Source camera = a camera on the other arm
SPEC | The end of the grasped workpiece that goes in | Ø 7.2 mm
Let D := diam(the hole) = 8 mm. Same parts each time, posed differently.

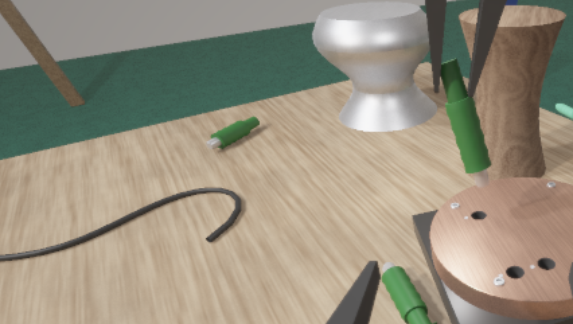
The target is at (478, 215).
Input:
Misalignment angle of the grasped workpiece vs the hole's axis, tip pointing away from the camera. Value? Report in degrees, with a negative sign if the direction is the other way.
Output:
-11

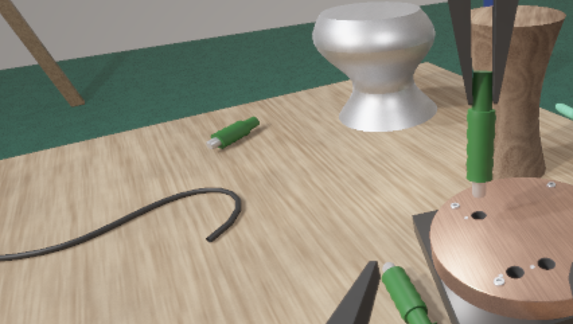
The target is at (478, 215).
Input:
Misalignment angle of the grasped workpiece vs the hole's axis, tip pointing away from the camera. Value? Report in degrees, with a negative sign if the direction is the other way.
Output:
-11

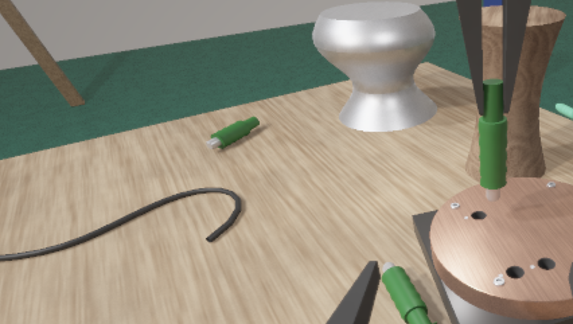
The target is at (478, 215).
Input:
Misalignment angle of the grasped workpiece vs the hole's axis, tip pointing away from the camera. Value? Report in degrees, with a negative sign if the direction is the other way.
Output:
-2

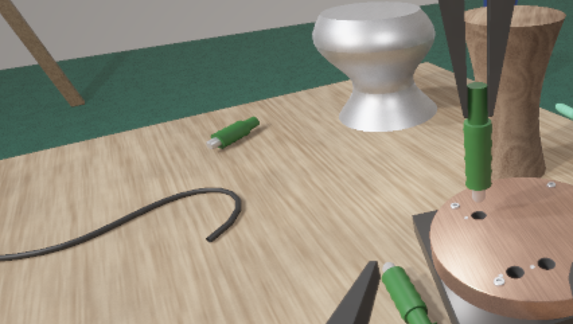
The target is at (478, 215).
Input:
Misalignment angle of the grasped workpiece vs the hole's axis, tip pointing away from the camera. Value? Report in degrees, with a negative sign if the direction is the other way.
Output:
0

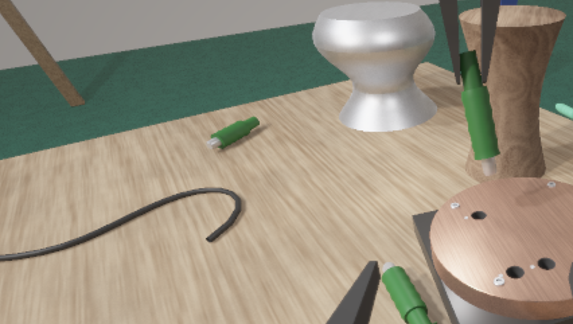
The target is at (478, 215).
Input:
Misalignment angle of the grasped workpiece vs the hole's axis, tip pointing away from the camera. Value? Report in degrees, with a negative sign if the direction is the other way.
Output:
-18

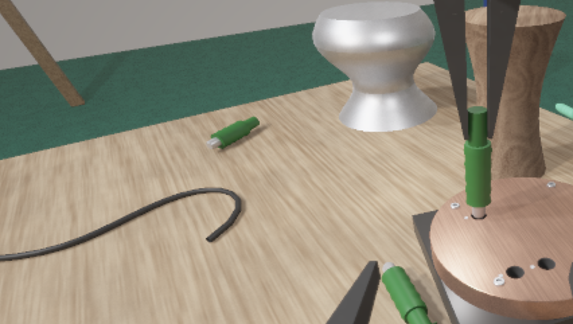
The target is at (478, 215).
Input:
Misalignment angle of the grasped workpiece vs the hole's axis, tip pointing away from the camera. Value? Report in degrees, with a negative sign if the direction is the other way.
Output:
0

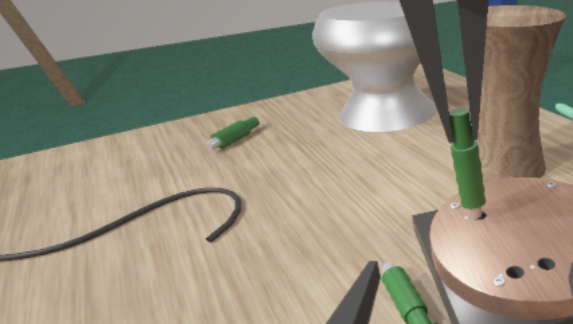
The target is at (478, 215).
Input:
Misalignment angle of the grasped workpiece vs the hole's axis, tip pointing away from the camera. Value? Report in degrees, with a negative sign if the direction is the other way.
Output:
1

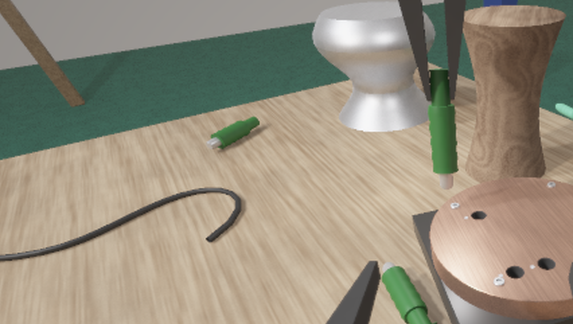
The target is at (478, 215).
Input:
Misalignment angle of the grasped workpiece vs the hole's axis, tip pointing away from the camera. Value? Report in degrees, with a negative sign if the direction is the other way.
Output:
-13
